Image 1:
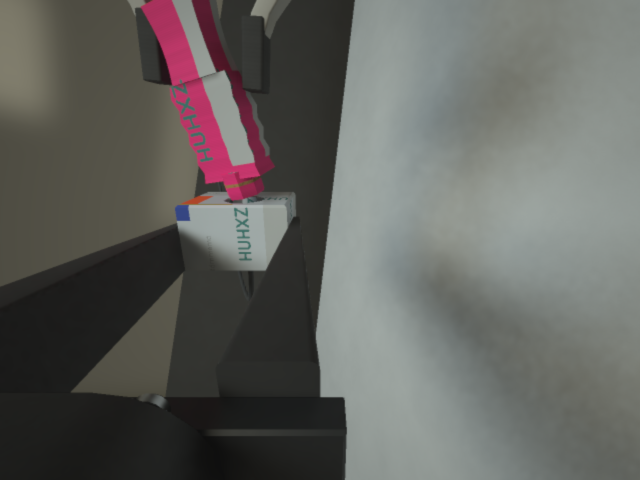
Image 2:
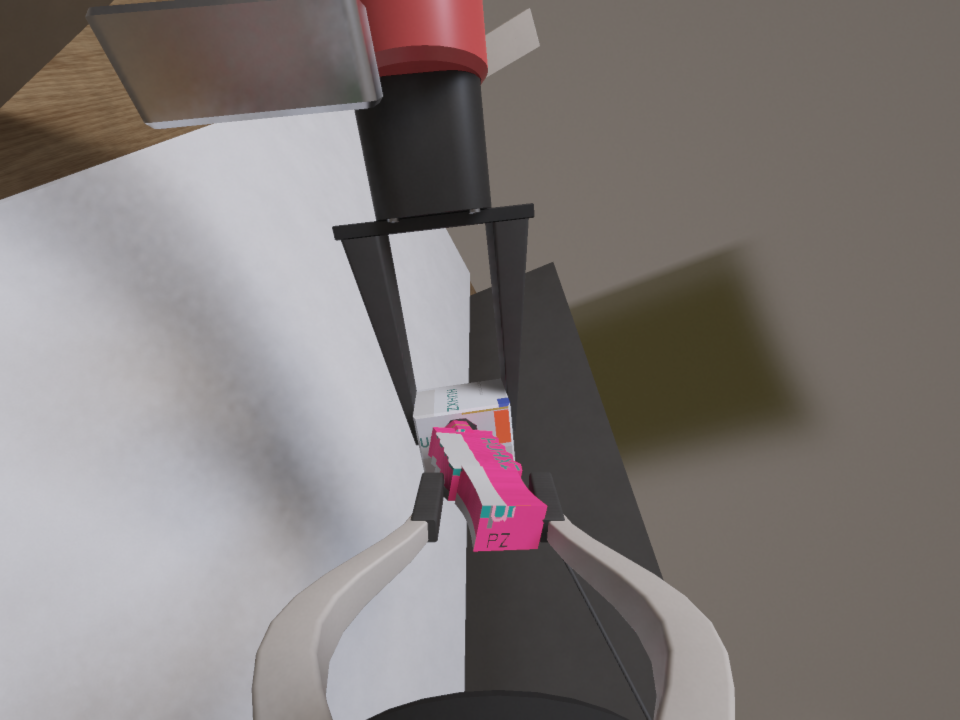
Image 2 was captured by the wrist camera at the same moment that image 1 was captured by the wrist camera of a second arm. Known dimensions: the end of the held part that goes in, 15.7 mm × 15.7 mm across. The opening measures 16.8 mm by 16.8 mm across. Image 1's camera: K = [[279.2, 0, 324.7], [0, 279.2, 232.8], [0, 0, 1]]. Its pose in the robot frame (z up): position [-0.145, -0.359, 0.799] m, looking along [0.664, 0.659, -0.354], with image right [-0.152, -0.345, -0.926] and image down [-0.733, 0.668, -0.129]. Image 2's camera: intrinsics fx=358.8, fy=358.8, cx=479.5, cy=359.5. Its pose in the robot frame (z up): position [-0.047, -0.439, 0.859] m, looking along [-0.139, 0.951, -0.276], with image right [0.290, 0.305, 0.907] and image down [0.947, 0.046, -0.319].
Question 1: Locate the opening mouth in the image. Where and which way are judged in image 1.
(244, 199)
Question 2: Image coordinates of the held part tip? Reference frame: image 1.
(247, 193)
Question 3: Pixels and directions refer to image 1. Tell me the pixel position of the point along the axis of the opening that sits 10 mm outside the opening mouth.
(242, 177)
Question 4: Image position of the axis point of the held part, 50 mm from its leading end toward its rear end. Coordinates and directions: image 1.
(204, 71)
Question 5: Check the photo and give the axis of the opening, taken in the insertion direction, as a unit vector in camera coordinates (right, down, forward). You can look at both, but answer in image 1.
[0.00, 0.95, 0.31]
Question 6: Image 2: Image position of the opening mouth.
(460, 434)
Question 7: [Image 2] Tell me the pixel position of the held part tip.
(456, 435)
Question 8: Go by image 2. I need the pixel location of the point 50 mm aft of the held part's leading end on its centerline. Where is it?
(488, 489)
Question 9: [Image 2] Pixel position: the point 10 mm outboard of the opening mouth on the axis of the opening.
(461, 445)
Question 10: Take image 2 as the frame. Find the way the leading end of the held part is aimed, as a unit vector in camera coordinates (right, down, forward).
[-0.29, -0.19, 0.94]
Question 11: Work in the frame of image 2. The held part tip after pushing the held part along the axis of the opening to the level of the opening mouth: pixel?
(456, 432)
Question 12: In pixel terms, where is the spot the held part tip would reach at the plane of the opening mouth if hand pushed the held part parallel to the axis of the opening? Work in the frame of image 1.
(247, 200)
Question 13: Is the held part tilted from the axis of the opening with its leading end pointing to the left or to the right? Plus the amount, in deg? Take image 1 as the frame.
right, 14 degrees
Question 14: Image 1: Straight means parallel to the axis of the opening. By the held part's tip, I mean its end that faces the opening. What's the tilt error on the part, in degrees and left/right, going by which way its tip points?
14° right
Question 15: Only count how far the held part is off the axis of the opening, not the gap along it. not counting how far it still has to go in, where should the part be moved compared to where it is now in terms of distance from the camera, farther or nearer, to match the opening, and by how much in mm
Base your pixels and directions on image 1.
farther, 1.8 mm
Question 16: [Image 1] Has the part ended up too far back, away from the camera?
No
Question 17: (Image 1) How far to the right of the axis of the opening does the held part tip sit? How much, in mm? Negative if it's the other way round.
1.4
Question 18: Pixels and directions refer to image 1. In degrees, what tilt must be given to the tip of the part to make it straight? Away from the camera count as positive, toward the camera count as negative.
-4°
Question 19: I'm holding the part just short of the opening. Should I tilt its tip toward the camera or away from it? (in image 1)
Toward the camera.
